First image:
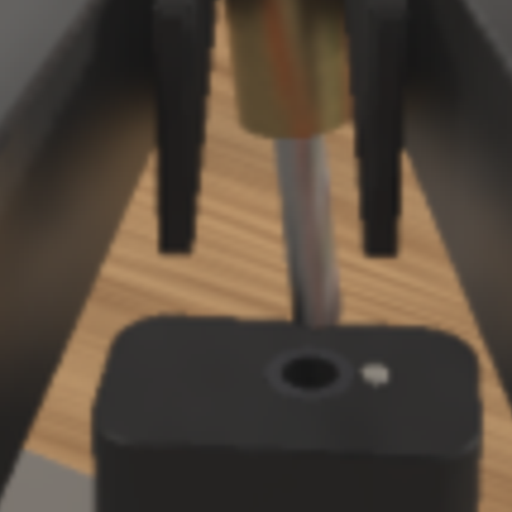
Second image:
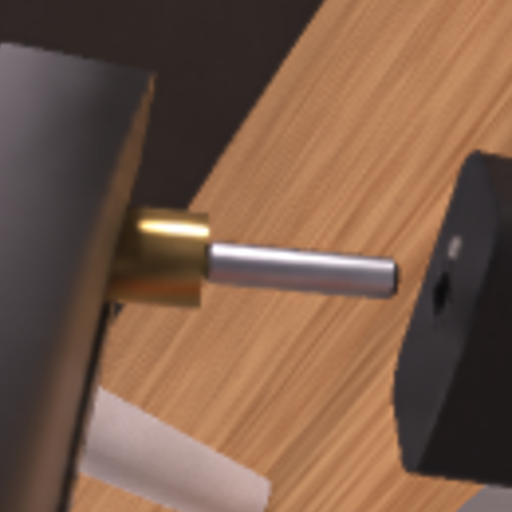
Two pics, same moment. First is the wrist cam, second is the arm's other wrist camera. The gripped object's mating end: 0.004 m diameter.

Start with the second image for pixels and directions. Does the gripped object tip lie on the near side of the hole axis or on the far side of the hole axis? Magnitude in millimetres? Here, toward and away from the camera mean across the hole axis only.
0.0 mm

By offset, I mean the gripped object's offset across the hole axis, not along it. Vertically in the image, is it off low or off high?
High

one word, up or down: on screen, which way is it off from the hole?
up

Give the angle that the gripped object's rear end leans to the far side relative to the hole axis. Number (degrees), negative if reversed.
2

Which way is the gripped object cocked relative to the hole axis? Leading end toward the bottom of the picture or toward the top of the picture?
Up

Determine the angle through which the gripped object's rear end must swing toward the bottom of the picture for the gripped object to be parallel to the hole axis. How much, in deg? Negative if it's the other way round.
-5
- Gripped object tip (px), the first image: x=317, y=321
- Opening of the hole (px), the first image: x=310, y=373
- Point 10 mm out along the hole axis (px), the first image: x=312, y=261
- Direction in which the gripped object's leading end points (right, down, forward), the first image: [0.09, 0.94, 0.33]
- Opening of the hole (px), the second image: x=441, y=294
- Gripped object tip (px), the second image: x=396, y=279
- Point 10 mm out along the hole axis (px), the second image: x=338, y=275
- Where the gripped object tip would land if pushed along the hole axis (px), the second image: x=442, y=288
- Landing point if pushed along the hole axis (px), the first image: x=316, y=371
